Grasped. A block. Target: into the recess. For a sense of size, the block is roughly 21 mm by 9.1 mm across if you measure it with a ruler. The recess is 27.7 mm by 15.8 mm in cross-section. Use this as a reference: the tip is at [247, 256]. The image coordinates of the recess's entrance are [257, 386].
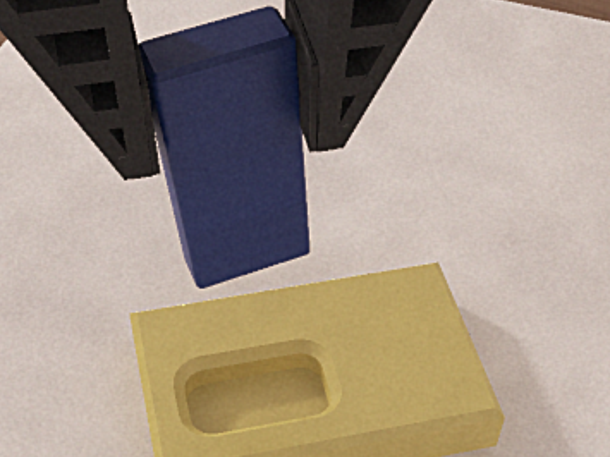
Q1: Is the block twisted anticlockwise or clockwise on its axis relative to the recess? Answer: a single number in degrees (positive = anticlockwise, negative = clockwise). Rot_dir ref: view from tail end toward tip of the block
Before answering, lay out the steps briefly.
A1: Across its tip, its midline runs from [195, 273] to [298, 240]
Matched to the recess, that would run from [193, 268] to [300, 245]
So it's rolled about 8° anticlockwise
So: 8
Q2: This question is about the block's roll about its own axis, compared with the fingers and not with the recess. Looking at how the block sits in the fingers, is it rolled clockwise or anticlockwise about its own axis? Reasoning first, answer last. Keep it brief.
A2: Across its tip, its midline runs from [195, 273] to [298, 240]
Square in the fingers, that would run from [193, 268] to [300, 245]
So it's rolled about 8° anticlockwise
So: anticlockwise
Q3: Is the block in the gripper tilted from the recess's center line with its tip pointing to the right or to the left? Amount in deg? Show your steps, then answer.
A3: Tip at [247, 256]
30 mm back along its center line: [226, 118]
If it were straight, that would be at [238, 112]
The difference has a component of 12.2 px to the left
At about 6.72 px/mm, that's 12.2 / 6.72 = 1.8 mm
Its tail end leans asin(1.8 / 30) = 3° that way, so its tip points to the right
So: right, 3°
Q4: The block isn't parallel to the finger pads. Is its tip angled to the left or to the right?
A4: right
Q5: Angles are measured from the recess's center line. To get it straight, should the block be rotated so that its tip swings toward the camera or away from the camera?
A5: Toward the camera
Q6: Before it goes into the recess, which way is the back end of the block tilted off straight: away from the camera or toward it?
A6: The back end is tilted 2° toward the camera.
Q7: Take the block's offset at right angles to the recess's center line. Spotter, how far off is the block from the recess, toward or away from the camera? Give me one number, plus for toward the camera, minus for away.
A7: -8.0 mm
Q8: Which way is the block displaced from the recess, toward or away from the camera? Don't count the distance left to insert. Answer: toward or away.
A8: away
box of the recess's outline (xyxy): [180, 343, 336, 431]
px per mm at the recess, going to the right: 5.2
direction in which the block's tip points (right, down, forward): [0.04, 0.52, 0.85]
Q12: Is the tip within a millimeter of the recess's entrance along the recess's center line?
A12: no
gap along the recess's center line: 26.8 mm
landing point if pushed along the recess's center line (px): [253, 354]
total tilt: 4°
